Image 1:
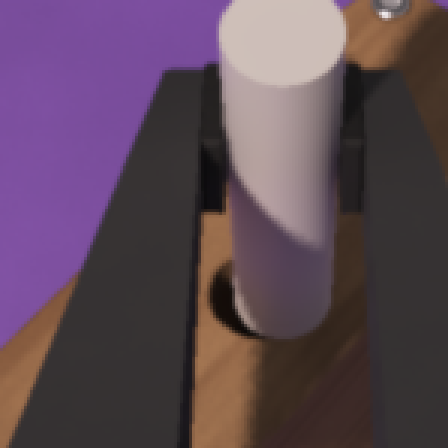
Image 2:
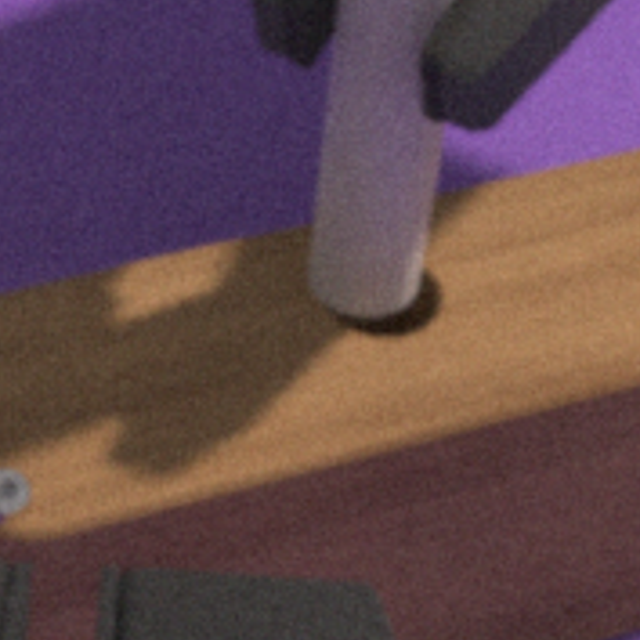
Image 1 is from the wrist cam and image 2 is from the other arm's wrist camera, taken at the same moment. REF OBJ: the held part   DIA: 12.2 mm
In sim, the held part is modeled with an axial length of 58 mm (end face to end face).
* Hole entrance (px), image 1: [259, 292]
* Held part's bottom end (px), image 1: [282, 295]
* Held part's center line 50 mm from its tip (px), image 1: [282, 78]
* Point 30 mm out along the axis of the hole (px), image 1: [257, 165]
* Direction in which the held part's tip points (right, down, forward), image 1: [0.00, 0.60, 0.80]
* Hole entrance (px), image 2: [383, 293]
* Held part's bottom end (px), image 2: [362, 277]
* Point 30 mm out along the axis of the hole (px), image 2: [411, 81]
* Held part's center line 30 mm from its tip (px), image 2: [394, 58]
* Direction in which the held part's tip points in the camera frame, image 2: [-0.03, 0.69, 0.72]
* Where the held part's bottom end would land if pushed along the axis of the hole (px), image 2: [362, 279]
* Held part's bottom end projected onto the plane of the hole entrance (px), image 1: [282, 296]
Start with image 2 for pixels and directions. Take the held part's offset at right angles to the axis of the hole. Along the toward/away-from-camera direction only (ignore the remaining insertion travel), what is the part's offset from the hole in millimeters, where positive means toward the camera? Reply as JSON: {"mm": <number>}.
{"mm": -1.7}
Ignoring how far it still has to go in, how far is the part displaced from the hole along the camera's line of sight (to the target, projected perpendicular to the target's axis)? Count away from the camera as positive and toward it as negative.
+1.7 mm
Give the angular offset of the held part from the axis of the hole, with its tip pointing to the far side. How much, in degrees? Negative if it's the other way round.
-2
